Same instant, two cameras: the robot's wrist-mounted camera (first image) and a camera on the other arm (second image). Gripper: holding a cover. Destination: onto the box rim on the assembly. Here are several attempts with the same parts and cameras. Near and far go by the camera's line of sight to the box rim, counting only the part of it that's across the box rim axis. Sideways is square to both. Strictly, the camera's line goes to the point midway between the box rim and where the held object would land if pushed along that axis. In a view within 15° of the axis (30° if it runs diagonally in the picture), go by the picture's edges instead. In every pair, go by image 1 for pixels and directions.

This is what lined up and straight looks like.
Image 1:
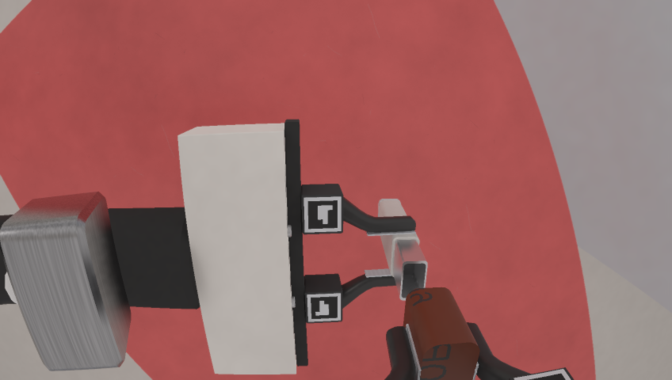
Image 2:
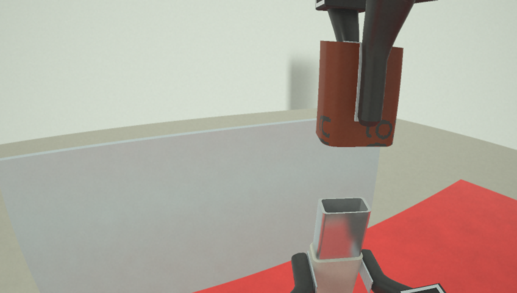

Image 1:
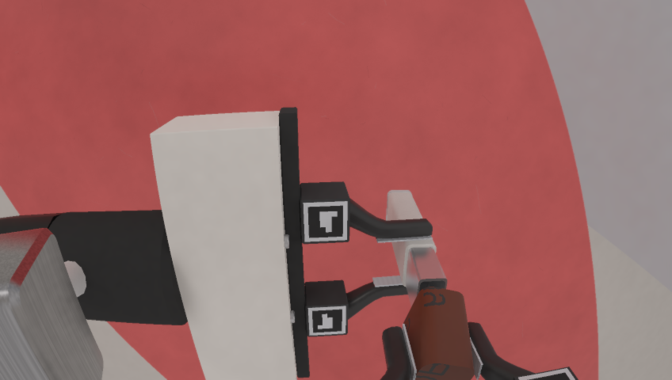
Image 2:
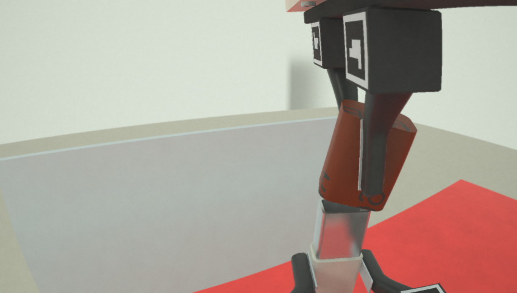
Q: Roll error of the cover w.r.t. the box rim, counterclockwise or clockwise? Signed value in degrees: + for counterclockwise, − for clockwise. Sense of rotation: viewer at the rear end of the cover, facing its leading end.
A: -12

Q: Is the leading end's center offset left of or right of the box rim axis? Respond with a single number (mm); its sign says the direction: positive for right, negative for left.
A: -0.6

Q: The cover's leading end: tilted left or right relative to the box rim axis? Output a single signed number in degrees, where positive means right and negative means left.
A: +10

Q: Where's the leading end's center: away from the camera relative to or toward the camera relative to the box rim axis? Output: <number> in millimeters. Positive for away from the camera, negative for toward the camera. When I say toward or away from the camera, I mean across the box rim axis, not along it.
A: +1.6

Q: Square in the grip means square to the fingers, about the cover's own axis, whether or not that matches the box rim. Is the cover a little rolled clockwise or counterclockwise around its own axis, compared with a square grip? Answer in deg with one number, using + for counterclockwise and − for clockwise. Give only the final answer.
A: -12

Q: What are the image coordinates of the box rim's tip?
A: (430, 299)

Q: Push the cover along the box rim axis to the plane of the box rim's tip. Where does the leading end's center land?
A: (429, 303)

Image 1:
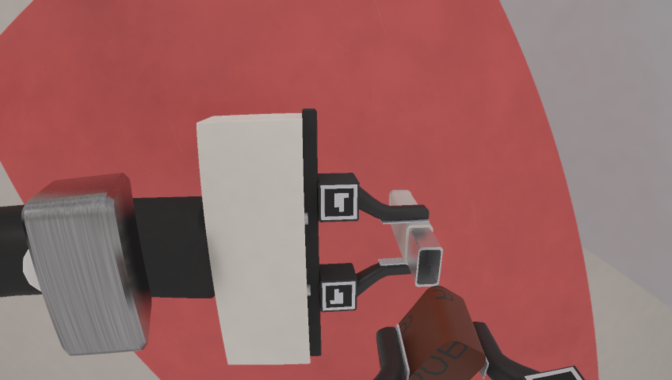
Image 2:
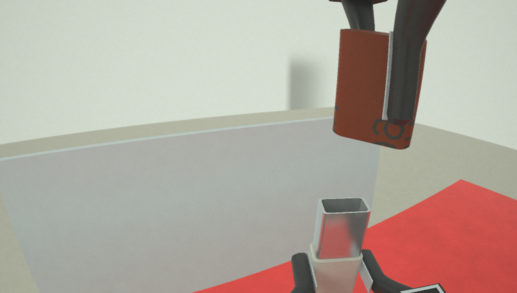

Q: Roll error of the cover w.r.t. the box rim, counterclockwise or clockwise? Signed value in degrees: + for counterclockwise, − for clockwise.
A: -31

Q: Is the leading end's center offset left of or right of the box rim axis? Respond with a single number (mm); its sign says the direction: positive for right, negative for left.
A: -6.5

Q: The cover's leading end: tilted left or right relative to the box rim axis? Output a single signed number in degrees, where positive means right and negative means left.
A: +4

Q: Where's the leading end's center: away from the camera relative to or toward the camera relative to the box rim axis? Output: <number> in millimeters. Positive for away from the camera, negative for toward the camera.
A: +1.5

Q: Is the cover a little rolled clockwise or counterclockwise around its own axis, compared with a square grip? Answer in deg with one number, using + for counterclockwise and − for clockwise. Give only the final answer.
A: -31

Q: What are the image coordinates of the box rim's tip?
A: (428, 267)

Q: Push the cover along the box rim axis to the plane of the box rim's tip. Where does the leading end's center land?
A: (415, 276)
